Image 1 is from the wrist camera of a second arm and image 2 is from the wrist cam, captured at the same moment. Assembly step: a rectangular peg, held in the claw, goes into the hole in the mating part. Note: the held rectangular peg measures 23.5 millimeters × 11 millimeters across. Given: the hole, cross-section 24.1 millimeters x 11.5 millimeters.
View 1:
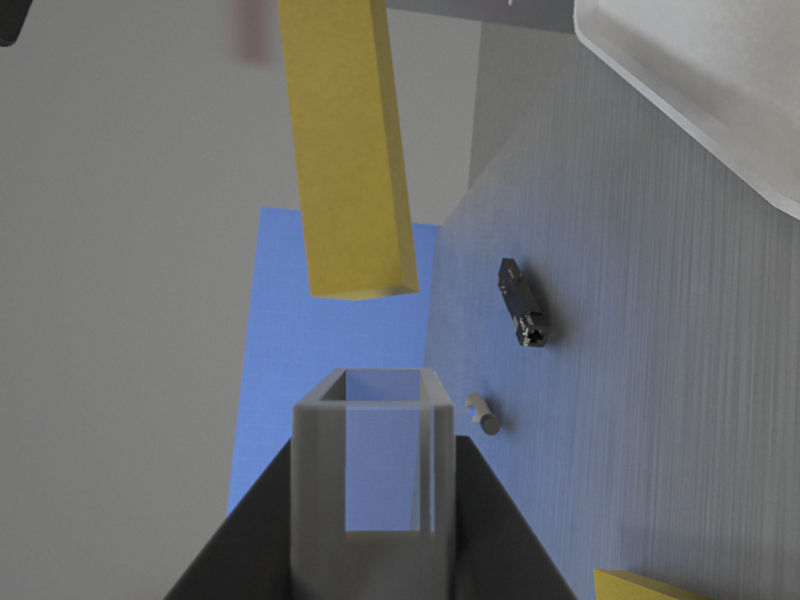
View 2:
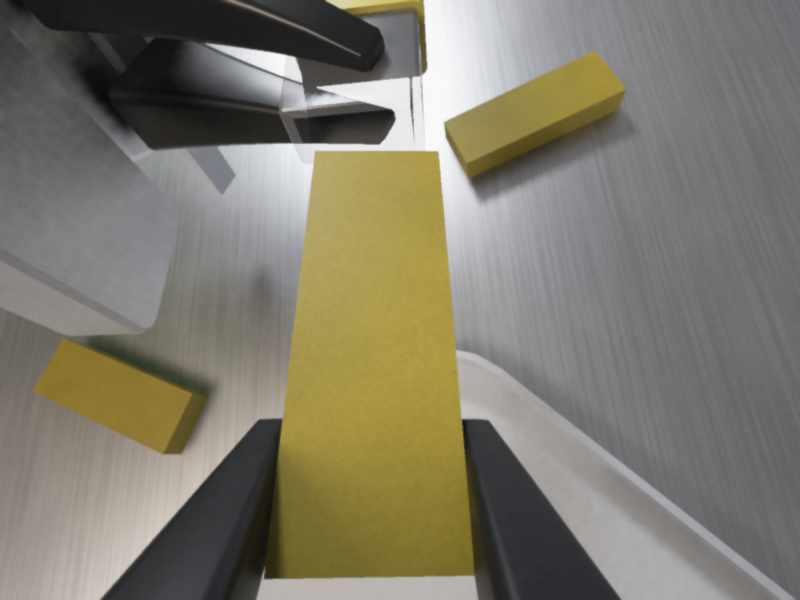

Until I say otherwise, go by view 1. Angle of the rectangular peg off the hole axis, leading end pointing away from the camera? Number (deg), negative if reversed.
-1.2
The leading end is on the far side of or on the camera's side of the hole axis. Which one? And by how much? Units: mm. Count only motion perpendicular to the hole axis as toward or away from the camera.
Far side, 4.9 mm
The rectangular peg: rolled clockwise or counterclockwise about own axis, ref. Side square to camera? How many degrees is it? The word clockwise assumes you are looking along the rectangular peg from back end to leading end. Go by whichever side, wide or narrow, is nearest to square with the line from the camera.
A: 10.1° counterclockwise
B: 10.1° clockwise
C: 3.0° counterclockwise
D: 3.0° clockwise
B
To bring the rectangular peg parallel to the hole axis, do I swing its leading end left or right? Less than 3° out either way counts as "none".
Left
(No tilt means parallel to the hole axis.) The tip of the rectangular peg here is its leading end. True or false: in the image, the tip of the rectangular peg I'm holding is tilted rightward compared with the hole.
True
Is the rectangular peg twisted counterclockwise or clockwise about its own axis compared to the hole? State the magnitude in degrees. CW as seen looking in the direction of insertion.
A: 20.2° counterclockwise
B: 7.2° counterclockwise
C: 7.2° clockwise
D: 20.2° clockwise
C
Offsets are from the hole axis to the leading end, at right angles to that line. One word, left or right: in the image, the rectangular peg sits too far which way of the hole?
left
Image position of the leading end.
x=374, y=294
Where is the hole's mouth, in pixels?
x=379, y=382
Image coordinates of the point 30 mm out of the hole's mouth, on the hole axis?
x=379, y=152
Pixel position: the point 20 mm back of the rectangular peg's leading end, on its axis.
x=358, y=154
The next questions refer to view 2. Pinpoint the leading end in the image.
x=377, y=172
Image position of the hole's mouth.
x=356, y=134
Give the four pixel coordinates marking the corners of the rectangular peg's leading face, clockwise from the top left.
x=314, y=150, x=439, y=150, x=434, y=192, x=322, y=192
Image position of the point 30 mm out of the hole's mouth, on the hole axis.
x=351, y=257
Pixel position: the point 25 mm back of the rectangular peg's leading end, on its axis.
x=376, y=276
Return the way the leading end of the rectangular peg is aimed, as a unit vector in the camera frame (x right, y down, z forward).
[-0.01, -0.86, 0.51]
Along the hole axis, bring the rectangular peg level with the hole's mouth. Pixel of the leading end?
x=378, y=128
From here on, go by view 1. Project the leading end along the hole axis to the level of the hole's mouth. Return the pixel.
x=374, y=376
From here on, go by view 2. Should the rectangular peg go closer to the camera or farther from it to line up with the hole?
Farther
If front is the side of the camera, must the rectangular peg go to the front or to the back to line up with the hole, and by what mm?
To the back, 1.8 mm.
